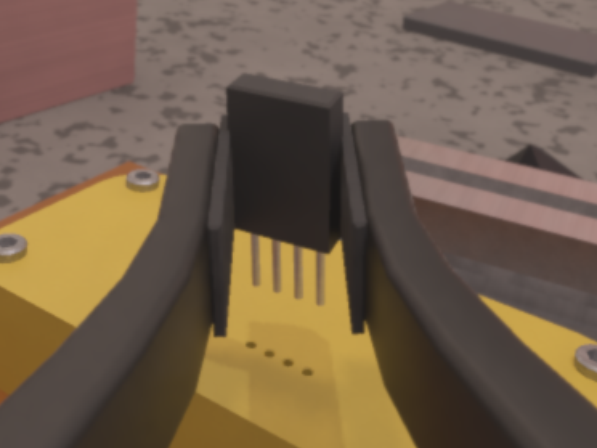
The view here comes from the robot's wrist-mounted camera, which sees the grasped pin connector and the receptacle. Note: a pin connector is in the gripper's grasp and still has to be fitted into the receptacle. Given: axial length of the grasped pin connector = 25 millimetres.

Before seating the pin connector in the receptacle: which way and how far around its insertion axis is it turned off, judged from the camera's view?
counterclockwise 8°
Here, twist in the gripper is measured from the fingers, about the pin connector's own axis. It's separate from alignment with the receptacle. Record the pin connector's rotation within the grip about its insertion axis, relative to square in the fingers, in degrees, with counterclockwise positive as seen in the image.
-26°
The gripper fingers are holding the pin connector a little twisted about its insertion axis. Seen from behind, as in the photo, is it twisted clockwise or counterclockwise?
Clockwise
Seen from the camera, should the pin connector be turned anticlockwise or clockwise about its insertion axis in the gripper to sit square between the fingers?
Anticlockwise
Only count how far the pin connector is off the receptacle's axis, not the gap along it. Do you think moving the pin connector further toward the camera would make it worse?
Yes
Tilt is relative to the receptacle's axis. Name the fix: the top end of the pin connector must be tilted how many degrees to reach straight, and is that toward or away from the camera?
7 degrees away from the camera
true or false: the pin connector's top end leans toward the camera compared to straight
true
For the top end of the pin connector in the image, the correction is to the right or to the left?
right
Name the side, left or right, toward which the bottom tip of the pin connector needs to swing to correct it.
left
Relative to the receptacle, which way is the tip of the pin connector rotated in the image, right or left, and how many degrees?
Right, 5 degrees
